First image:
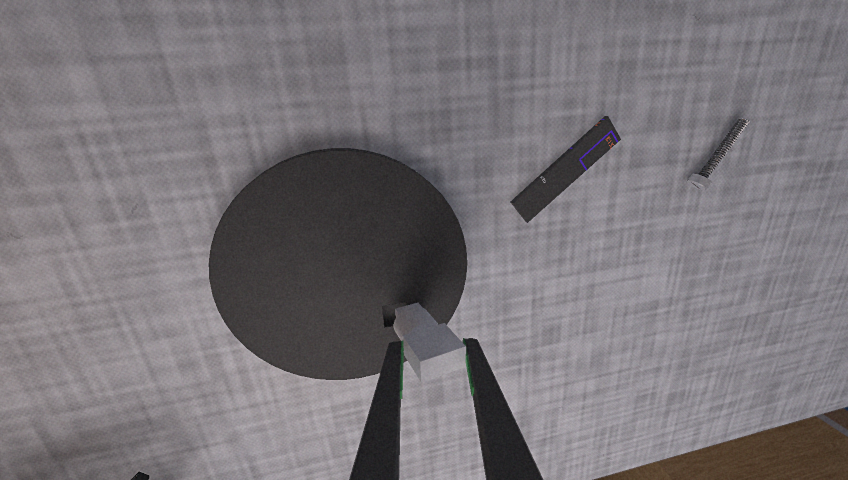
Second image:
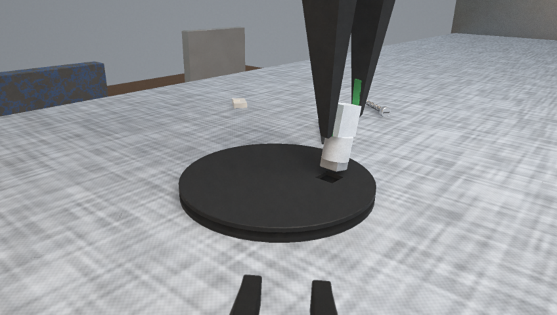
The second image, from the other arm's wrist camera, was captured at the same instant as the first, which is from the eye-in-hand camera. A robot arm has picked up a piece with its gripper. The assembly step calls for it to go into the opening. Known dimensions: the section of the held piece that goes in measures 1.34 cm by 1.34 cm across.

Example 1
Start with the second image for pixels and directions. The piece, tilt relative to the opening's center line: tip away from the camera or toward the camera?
Toward
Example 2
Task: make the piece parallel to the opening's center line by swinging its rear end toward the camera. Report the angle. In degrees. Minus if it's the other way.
10
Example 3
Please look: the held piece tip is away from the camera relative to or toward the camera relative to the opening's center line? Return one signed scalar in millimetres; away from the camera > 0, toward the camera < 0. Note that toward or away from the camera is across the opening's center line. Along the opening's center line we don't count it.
5.5
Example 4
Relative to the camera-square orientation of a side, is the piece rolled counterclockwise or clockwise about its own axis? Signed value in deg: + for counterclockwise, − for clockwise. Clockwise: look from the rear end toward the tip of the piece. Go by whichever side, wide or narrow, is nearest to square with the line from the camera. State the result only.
-31
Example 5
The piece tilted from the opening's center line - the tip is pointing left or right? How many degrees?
Left, 7°
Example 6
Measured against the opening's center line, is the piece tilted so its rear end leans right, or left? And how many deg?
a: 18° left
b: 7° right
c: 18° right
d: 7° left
b
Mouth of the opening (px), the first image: [395, 315]
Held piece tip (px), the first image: [407, 315]
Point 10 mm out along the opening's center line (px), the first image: [398, 324]
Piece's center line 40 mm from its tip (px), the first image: [439, 358]
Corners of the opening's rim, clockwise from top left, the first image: [382, 306], [407, 302], [408, 323], [384, 327]
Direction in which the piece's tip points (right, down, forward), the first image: [-0.41, -0.31, 0.86]
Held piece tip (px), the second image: [333, 168]
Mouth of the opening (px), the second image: [329, 177]
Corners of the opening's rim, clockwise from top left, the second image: [315, 177], [327, 171], [343, 176], [332, 183]
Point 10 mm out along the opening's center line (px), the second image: [330, 163]
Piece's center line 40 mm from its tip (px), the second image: [344, 110]
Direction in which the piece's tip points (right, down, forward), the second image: [-0.16, 0.97, 0.21]
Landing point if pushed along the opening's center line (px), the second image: [332, 173]
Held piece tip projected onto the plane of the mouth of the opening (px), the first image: [405, 311]
